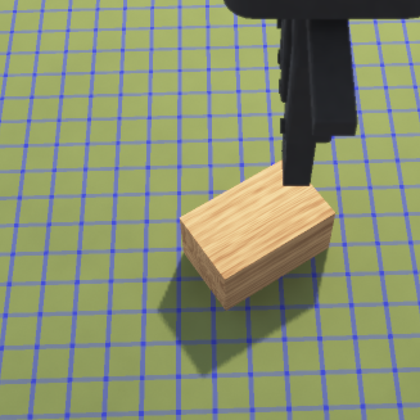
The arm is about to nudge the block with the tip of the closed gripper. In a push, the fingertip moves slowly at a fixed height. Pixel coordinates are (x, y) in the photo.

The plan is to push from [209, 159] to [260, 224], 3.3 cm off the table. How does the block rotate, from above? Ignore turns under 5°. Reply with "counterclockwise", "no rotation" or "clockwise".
no rotation
